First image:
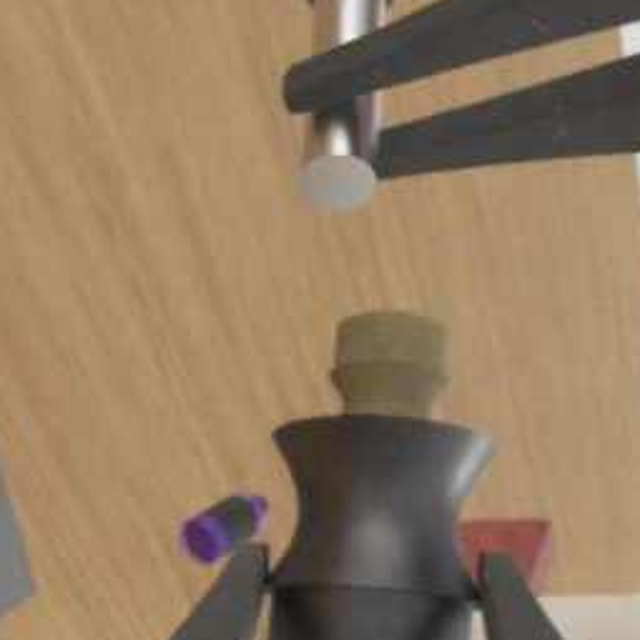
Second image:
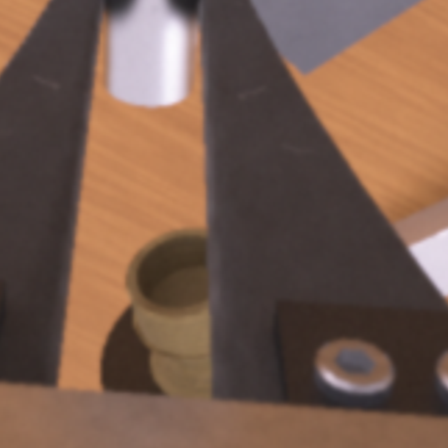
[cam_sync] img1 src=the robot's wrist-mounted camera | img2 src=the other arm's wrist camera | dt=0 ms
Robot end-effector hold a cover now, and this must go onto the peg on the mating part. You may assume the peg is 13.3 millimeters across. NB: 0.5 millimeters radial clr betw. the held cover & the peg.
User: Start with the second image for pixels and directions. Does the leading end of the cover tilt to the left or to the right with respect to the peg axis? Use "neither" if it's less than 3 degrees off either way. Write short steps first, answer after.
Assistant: Leading end at (182, 270)
10 mm back along its center line: (197, 314)
If it were straight, that would be at (179, 321)
The difference has a component of 17.9 px to the right
At about 6.6 px/mm, that's 17.9 / 6.6 = 2.7 mm
Its tail end leans asin(2.7 / 10) = 16° that way, so its leading end points to the left
Answer: Left
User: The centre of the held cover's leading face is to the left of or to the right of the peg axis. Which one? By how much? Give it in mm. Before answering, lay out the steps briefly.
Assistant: Leading end at (182, 270), peg at (148, 80)
Gap along the axis ≈ 27.6 mm
Pushed straight on, it lands at (193, 116)
Its miss has a component of 46.7 px to the right
Scale that way ≈ 7.11 px/mm
Offset = 46.7 / 7.11 = 6.6 mm
Answer: Right, 6.6 mm
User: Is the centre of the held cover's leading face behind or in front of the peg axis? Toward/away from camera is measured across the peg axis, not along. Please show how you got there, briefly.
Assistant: The second image: leading end at (182, 270), peg at (148, 80)
The first image: leading end at (391, 329), peg at (337, 183)
Let g be the gap along the axis, d the offset away from the second image's camera, and s the offset to the right in the second image
s ≈ 6.6 mm
In the second image it looks 28.1 mm out along the axis: 0.85 g - 0.53 d + 0.01 s = 28.1
In the first image it looks 10.4 mm across the axis (right is positive): -0.93 d + 0.36 s = 10.4
Solving: g = 27.6 mm, d = -8.6 mm
Answer: In front
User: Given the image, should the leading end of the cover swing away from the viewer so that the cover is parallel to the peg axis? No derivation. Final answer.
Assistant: Yes
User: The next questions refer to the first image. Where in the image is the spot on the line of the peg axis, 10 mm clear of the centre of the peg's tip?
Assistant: (334, 229)
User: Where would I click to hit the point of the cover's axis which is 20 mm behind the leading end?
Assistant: (382, 449)
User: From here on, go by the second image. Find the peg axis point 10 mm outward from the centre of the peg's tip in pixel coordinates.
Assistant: (145, 137)
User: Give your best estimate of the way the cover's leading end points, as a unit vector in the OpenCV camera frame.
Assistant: [-0.30, -0.80, -0.52]
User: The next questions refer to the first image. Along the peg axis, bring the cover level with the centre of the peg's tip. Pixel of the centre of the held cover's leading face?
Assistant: (396, 199)
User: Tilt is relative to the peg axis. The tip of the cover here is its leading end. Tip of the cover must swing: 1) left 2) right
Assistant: 1
